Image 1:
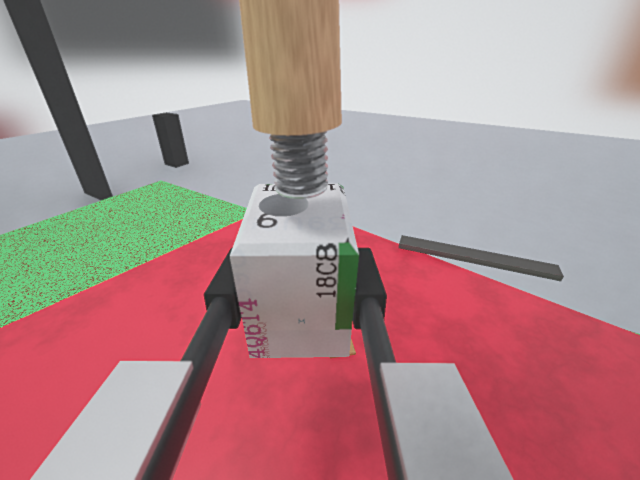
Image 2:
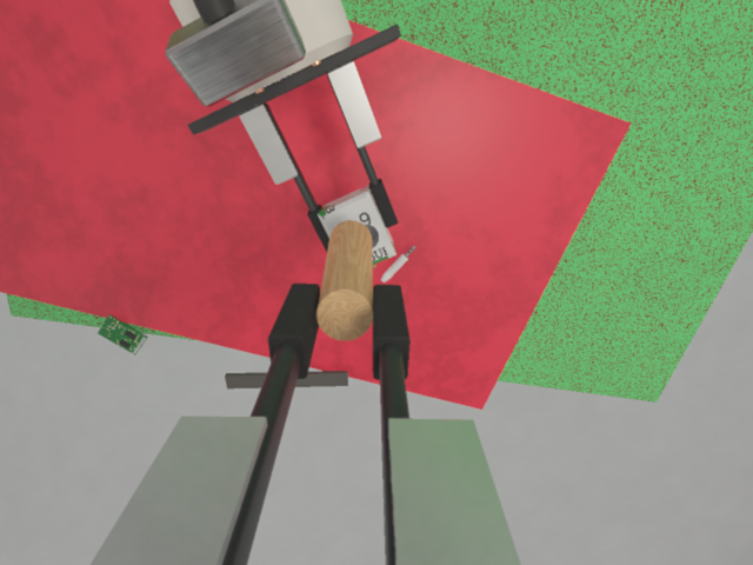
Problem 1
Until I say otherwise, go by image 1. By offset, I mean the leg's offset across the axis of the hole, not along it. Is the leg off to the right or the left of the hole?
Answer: It's off to the right.
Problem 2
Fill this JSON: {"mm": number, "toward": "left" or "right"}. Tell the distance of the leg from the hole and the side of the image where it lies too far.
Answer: {"mm": 5.8, "toward": "right"}
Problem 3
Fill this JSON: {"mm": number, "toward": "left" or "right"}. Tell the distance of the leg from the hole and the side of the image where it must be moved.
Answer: {"mm": 5.8, "toward": "left"}
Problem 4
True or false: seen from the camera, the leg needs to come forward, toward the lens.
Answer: False
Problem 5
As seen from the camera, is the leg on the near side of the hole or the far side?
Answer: near
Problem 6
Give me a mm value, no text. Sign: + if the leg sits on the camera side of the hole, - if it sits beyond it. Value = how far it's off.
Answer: 7.3
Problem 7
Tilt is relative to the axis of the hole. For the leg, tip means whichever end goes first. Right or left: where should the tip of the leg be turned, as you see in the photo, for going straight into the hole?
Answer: left
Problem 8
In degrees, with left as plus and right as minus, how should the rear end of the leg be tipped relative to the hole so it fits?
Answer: -2°
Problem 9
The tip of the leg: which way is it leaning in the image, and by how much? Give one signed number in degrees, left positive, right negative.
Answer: -2°
